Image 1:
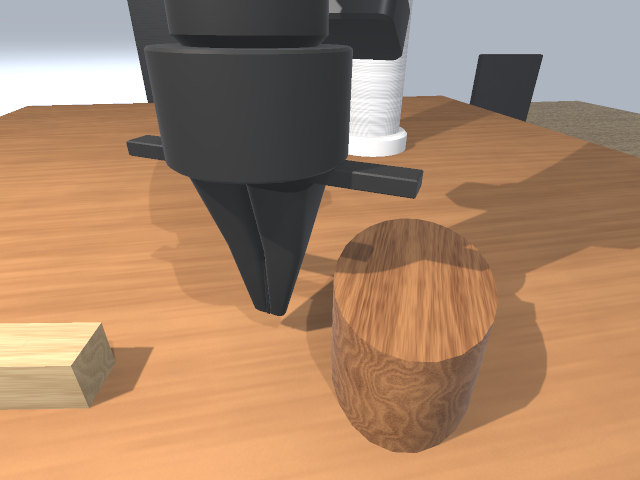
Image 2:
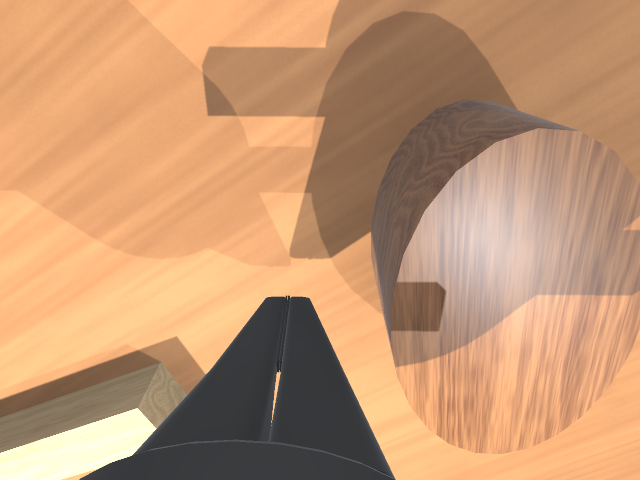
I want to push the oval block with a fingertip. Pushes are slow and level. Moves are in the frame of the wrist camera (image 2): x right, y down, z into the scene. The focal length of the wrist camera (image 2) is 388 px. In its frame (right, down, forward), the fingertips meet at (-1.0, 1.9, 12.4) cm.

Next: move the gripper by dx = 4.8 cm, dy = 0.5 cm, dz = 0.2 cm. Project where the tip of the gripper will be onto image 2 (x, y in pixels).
(434, 315)

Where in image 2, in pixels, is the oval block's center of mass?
(482, 280)

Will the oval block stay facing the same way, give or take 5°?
No.

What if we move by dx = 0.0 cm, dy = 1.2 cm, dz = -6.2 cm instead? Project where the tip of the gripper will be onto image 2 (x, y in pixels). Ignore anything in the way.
(256, 434)
